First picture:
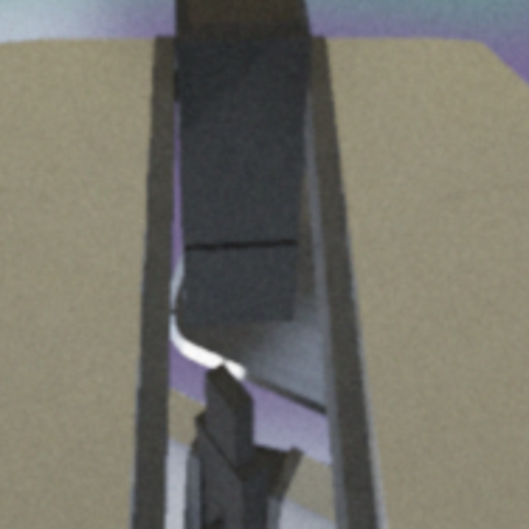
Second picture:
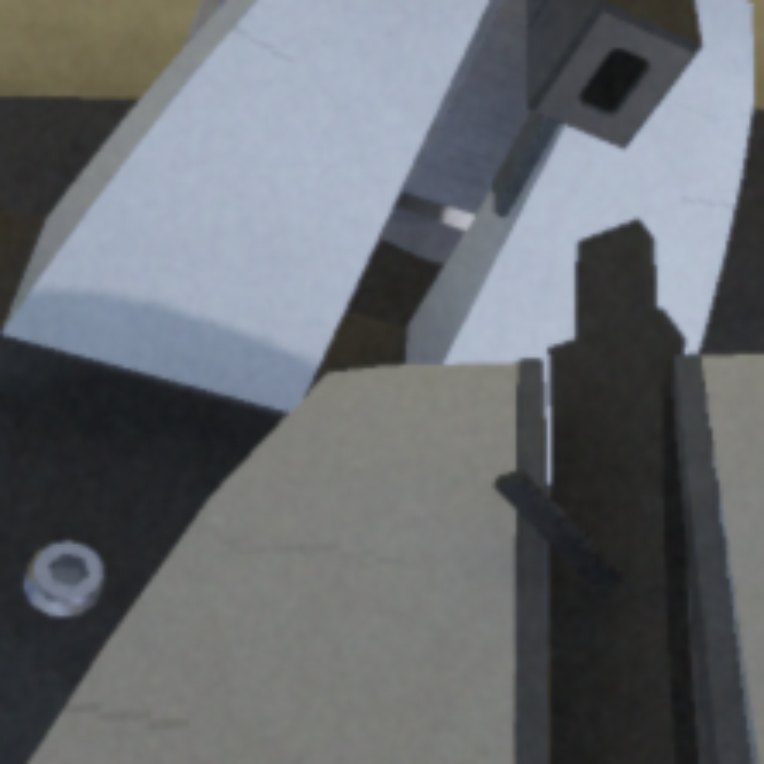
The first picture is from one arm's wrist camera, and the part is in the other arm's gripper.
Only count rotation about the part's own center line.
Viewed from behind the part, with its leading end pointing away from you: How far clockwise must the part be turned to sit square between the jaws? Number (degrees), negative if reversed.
28
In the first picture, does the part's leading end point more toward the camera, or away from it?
toward
